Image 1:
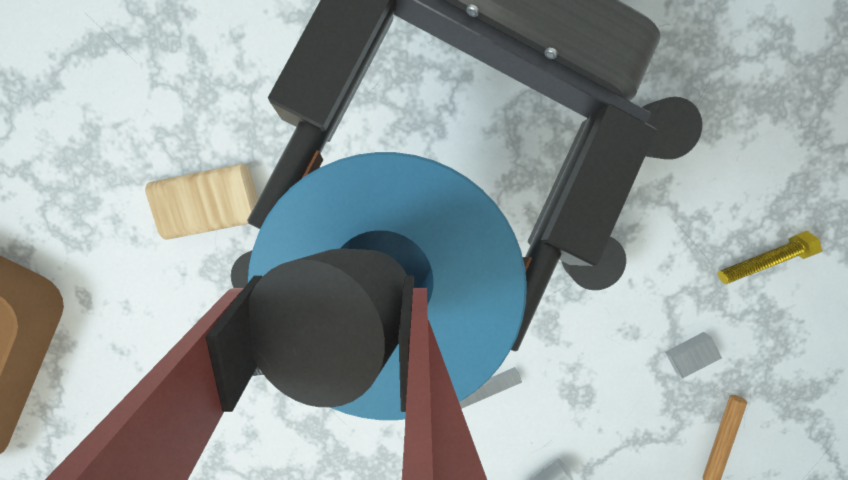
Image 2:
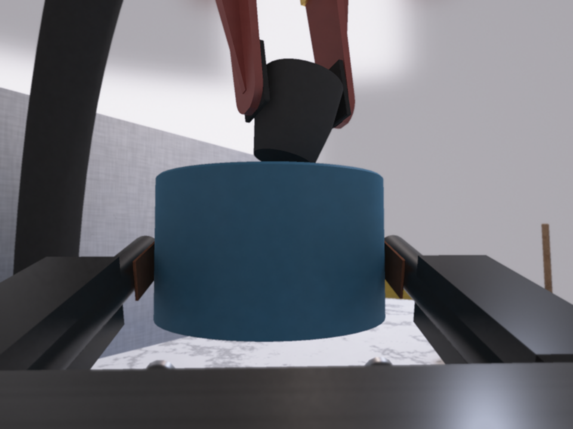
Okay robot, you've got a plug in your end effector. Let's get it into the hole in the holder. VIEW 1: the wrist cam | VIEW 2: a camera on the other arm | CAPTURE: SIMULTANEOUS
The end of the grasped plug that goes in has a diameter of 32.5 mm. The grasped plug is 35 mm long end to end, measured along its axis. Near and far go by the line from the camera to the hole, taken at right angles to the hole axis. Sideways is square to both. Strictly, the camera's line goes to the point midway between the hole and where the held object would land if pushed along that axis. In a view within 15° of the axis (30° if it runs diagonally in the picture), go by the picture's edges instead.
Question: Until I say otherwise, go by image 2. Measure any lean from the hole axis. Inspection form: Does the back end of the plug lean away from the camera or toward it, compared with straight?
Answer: The back end leans 7° away from the camera.
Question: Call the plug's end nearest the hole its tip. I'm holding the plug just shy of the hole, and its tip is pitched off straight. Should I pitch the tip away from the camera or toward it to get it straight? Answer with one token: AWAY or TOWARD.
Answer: AWAY
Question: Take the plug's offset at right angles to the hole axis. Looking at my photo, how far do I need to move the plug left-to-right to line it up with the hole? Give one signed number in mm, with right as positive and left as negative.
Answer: -1.6 mm
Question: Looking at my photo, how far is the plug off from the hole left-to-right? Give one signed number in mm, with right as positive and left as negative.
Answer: +1.6 mm
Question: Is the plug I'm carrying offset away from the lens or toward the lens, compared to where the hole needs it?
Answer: It's offset away from the lens.
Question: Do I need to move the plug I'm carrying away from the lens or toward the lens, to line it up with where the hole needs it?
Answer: I need to move it toward the lens.
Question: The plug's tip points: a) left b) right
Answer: a
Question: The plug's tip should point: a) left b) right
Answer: b
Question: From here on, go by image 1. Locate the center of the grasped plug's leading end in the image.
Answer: [371, 290]
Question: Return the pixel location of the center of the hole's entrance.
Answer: [380, 282]
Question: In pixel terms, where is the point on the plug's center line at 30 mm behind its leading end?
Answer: [322, 327]
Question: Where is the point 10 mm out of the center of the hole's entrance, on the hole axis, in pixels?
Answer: [377, 291]
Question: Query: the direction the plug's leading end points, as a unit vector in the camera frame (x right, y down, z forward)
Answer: [0.26, -0.16, 0.95]
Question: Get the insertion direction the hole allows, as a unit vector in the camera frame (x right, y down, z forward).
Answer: [0.00, -0.17, 0.99]
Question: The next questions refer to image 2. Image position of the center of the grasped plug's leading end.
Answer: [283, 160]
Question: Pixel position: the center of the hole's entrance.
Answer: [279, 179]
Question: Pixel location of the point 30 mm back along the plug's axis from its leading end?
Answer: [299, 93]
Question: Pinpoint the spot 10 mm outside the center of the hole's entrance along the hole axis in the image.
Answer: [279, 154]
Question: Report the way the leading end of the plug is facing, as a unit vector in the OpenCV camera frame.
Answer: [-0.23, 0.96, -0.17]
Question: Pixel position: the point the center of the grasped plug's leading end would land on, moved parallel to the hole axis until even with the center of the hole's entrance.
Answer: [283, 180]
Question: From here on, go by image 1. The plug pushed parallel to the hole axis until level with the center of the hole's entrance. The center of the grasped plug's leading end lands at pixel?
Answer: [374, 283]
